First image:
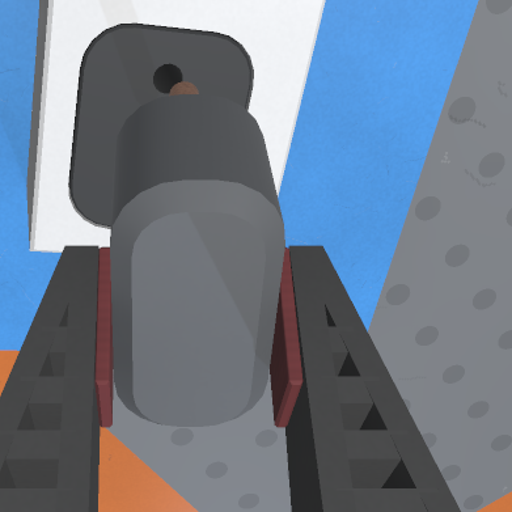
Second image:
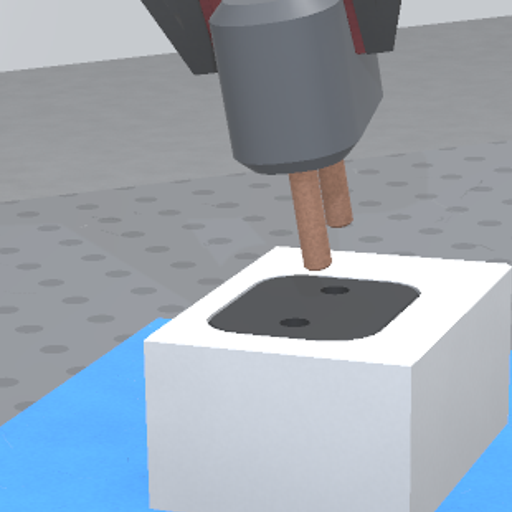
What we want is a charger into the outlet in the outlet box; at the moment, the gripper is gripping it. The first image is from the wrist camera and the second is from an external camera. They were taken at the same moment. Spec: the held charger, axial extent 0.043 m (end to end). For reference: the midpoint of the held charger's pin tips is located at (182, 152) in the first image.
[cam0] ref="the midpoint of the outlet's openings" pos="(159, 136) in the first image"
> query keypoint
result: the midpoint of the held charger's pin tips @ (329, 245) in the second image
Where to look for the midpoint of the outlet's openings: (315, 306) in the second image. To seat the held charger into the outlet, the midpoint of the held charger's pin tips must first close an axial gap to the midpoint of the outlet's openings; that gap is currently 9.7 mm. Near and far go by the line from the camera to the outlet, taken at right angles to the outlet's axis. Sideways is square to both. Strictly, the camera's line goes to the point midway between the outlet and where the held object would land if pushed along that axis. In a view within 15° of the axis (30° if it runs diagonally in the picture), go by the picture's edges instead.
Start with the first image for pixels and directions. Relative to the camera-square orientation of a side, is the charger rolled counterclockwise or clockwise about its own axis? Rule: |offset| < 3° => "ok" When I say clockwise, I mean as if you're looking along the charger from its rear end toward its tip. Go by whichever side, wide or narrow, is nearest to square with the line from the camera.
Clockwise

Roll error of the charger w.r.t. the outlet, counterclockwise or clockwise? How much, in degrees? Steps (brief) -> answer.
Across its tip, its midline runs from (168, 152) to (195, 152)
Matched to the outlet, that would run from (168, 150) to (195, 154)
So it's rolled about 8° counterclockwise
So: Counterclockwise, 8°

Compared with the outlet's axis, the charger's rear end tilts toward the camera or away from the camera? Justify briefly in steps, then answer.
Tip at (182, 152)
30 mm back along its center line: (190, 266)
If it were straight, that would be at (222, 243)
The difference has a component of 9.5 px away from the camera
At about 6.78 px/mm, that's 9.5 / 6.78 = 1.4 mm
Its rear end leans asin(1.4 / 30) = 3° that way, so its tip points toward the camera
So: Away

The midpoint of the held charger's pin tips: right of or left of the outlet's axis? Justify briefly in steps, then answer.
Tip at (182, 152), outlet at (159, 136)
Gap along the axis ≈ 9.7 mm
Pushed straight in, it lands at (172, 129)
Its miss has a component of 14.5 px right
Scale that way ≈ 6.15 px/mm
Offset = 14.5 / 6.15 = 2.4 mm
So: Right

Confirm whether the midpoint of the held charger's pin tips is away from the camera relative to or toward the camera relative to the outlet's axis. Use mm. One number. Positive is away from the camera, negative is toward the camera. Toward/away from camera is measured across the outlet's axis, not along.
-0.1
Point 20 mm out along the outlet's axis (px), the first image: (179, 187)
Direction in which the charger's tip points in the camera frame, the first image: [0.00, -0.64, 0.77]
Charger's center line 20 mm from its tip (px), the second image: (309, 122)
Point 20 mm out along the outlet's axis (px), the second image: (314, 181)
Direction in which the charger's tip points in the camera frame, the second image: [0.19, 0.89, 0.41]
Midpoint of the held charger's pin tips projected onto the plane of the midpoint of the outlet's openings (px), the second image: (329, 304)

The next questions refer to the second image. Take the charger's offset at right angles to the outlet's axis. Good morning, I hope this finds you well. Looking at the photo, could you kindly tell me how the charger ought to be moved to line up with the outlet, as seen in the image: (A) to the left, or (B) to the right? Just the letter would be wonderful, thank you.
A

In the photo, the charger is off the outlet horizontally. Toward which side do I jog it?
The left side

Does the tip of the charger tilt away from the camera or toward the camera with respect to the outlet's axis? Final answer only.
Away

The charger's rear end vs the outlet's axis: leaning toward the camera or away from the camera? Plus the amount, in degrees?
Toward, 4°
